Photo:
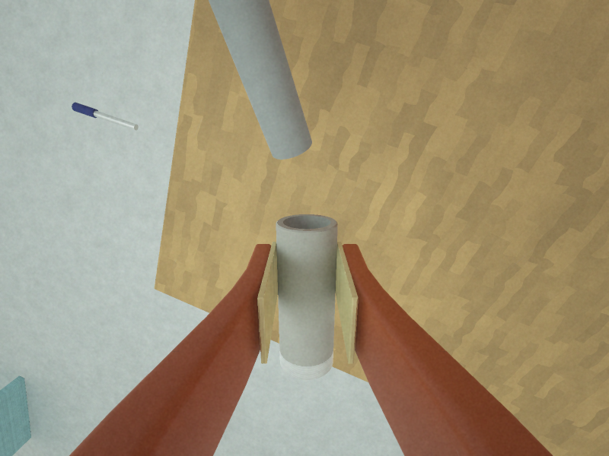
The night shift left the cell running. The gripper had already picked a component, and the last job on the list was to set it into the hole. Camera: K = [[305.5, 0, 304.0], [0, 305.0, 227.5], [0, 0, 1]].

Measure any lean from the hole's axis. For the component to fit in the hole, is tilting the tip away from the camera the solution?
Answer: No
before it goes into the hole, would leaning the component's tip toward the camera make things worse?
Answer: no
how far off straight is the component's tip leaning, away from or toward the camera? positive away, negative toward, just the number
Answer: +23°
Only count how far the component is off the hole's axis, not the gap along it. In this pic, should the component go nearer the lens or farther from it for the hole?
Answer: Nearer
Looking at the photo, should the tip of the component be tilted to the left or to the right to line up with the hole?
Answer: To the left.
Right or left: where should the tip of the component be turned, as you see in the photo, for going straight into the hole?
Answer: left
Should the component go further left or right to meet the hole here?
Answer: right
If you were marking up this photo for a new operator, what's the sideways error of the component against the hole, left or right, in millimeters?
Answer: Left, 4.6 mm
